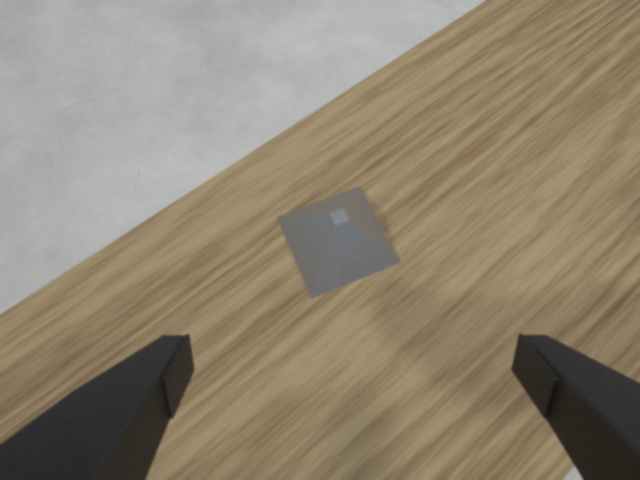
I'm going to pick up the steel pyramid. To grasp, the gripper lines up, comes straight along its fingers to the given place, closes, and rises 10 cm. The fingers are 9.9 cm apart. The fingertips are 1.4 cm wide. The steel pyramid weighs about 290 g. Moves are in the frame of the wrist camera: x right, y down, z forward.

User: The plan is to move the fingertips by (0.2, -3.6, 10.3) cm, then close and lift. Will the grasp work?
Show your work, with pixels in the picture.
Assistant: Open fingertips: (253, 236) and (428, 236)
Their height above the table: 1.4 cm
Way in: clear.
The fingers overlap it by 1.2 cm from their tips.
They meet a corner or a slope.
That's too steep for friction to hold.
Answer: No.

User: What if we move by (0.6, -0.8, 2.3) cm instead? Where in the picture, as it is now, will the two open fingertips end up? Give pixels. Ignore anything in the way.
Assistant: (229, 312) and (499, 312)

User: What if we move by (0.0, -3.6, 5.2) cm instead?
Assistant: (230, 235) and (456, 235)

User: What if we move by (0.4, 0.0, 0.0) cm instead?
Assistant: (207, 352) and (528, 351)

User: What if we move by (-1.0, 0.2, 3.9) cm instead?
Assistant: (198, 331) and (442, 330)

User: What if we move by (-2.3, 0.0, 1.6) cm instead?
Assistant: (141, 339) and (425, 338)

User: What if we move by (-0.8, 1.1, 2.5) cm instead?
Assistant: (191, 363) and (458, 363)

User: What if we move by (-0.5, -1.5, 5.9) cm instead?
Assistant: (222, 282) and (439, 281)
